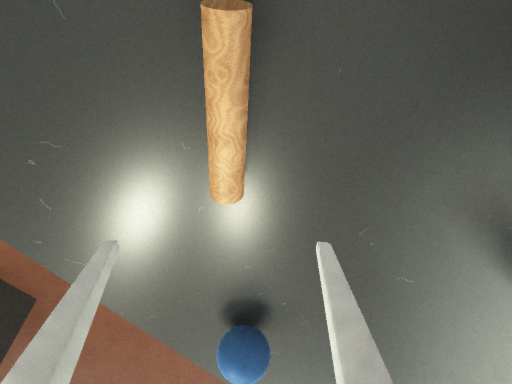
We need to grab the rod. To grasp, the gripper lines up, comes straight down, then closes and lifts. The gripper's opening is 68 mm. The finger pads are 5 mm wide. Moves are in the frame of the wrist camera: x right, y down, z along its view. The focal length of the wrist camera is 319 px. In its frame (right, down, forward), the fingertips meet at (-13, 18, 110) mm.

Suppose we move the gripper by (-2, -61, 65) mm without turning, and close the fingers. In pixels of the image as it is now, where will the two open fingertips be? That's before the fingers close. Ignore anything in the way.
(165, 112) and (289, 113)

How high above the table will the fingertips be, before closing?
6 mm

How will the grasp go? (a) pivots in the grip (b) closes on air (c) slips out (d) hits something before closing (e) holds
e
